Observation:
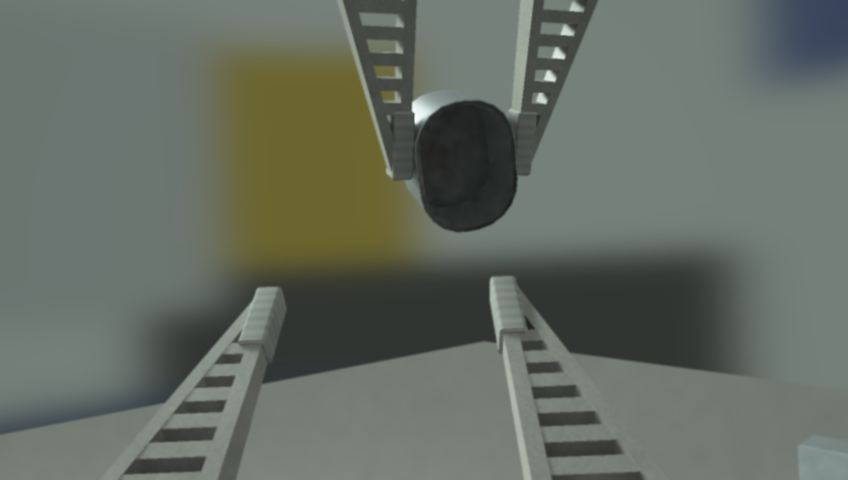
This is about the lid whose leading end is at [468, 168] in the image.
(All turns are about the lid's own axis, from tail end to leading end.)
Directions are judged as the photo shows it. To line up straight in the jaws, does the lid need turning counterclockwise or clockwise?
Clockwise
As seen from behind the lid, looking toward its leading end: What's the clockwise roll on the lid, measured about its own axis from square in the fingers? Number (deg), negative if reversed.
+11
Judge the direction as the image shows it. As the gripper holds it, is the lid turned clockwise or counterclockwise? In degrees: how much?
Counterclockwise, 11°
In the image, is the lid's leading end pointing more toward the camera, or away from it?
Toward
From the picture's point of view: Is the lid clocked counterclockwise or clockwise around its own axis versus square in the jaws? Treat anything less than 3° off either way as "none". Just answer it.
Counterclockwise
